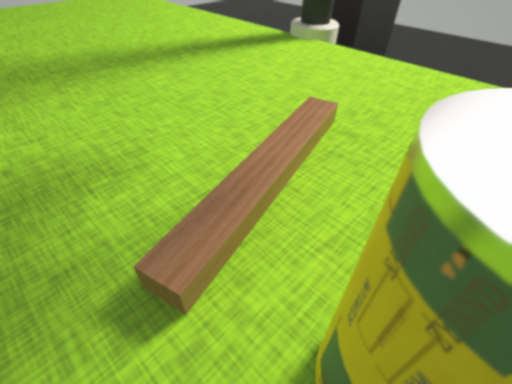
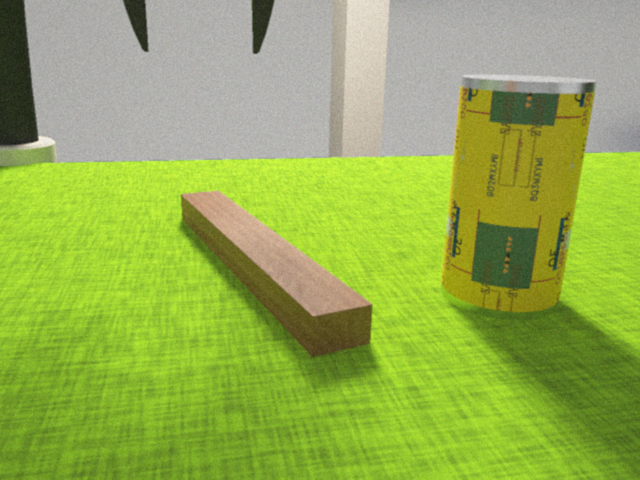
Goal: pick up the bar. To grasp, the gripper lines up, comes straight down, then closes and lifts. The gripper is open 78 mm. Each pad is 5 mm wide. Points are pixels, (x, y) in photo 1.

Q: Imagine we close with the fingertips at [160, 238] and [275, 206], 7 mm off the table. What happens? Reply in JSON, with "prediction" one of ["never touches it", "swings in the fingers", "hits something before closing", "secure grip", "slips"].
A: {"prediction": "swings in the fingers"}
